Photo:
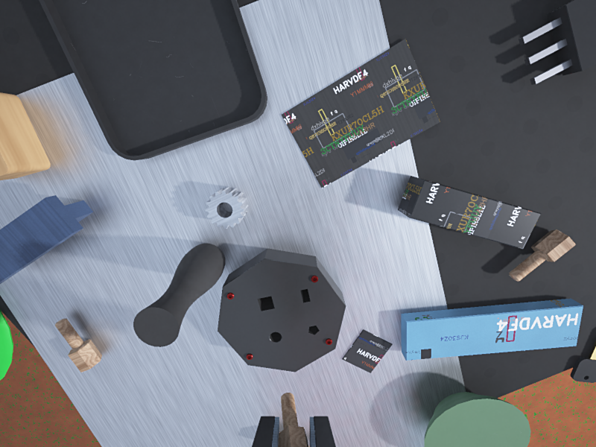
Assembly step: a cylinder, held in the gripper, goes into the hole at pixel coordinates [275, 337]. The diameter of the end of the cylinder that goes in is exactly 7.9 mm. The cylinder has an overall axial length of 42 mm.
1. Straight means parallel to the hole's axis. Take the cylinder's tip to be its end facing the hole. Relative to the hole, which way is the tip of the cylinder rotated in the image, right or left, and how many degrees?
Left, 8 degrees
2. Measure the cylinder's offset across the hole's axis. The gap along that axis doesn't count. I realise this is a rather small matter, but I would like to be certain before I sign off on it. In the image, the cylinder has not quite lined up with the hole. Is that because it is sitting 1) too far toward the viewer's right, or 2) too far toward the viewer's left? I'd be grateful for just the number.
1
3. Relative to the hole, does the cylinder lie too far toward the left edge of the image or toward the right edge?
It lies too far toward the right edge.
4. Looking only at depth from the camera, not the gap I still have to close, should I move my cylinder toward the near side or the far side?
Toward the near side.
